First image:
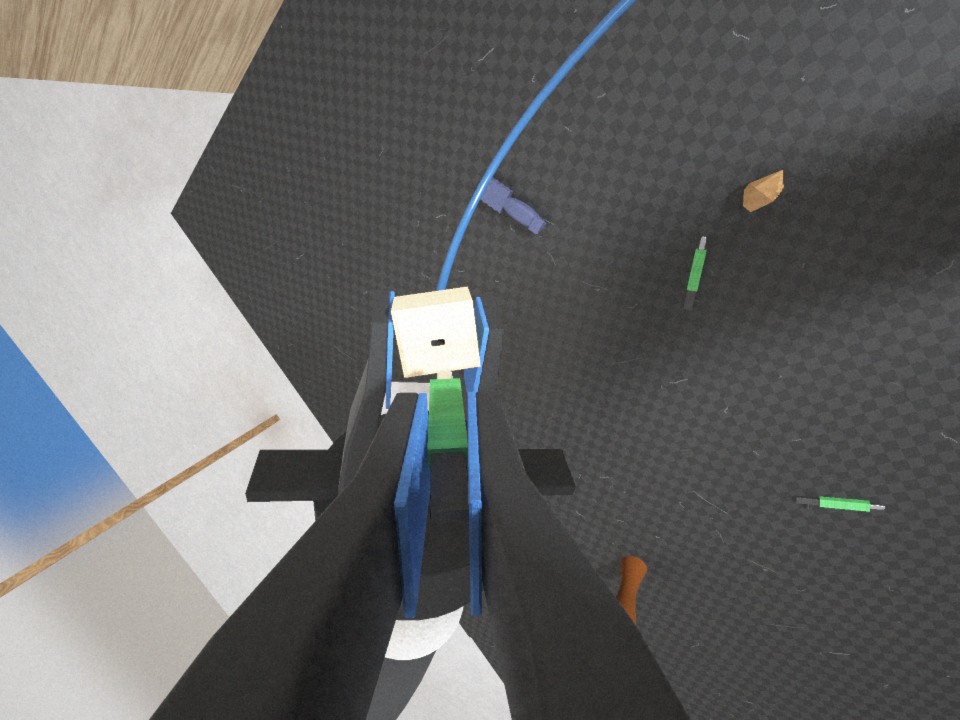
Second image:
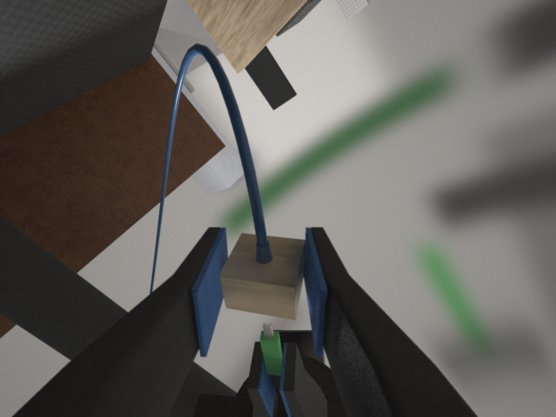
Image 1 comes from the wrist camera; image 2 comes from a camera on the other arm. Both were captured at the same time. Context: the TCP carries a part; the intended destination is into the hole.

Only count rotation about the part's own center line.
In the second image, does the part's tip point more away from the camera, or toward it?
toward
